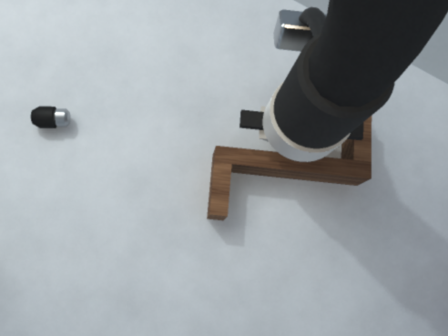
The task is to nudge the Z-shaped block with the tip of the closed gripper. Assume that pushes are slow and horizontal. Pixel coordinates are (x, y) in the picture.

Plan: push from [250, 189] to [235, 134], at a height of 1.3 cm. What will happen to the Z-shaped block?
It slides, and turns clockwise by about 25° (seen from above).
